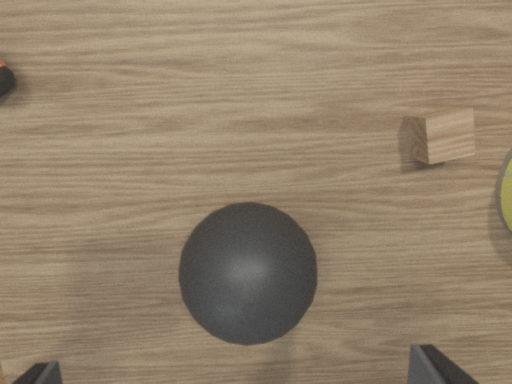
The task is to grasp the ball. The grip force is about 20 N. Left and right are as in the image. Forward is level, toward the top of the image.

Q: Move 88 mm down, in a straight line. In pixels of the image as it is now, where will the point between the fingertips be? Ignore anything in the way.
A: (240, 249)

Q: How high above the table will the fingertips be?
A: 21 mm

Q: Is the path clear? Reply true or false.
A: true
